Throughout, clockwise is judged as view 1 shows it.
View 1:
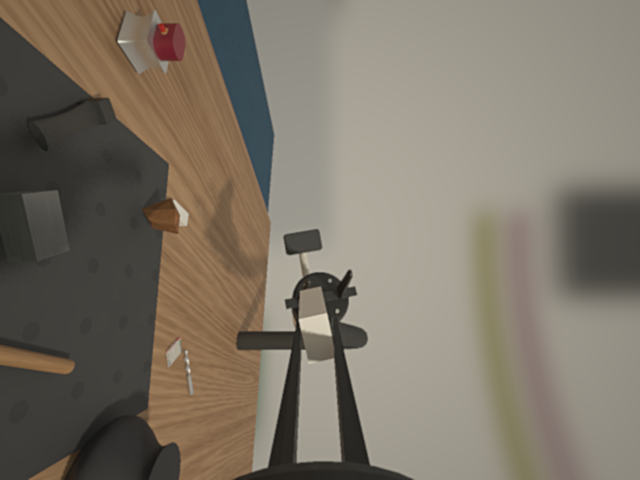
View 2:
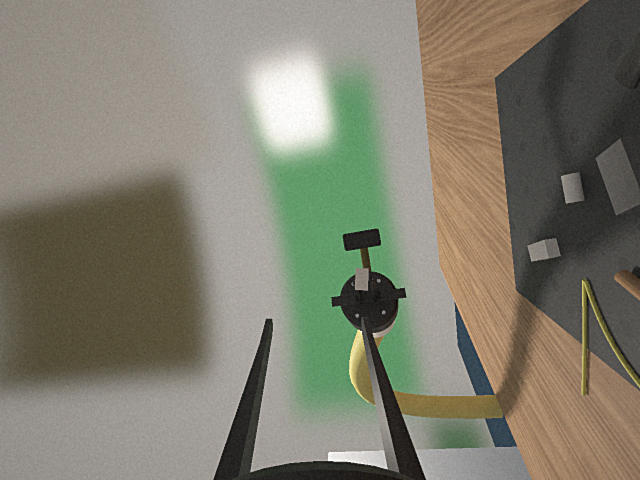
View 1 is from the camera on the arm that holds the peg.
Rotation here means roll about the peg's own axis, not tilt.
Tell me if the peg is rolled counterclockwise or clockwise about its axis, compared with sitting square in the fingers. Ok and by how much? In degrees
11° counterclockwise
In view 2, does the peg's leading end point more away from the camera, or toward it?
Toward
